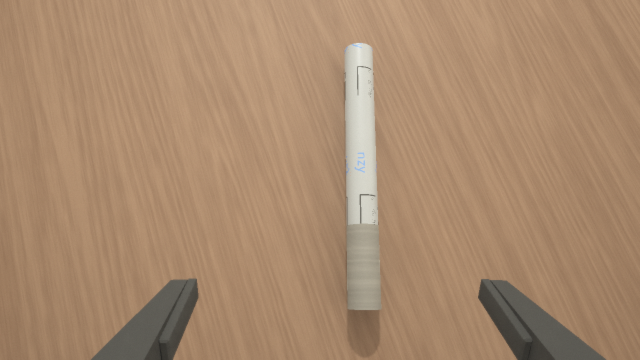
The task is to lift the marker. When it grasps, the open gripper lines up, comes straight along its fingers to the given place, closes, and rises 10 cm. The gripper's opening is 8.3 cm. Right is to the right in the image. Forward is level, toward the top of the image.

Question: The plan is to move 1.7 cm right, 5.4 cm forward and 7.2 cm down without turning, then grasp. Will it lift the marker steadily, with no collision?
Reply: No

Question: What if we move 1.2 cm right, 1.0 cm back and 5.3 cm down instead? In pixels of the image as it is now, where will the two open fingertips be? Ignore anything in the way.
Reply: [257, 311] and [455, 311]

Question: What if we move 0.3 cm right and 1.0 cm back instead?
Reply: [204, 325] and [491, 325]

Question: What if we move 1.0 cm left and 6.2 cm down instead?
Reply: [212, 287] and [399, 287]

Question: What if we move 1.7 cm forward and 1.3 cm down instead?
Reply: [212, 233] and [458, 234]

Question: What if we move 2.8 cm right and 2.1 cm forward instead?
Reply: [295, 216] and [559, 218]

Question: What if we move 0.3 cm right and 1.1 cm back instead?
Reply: [206, 327] and [493, 327]

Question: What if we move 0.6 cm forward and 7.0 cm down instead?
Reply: [238, 272] and [415, 273]
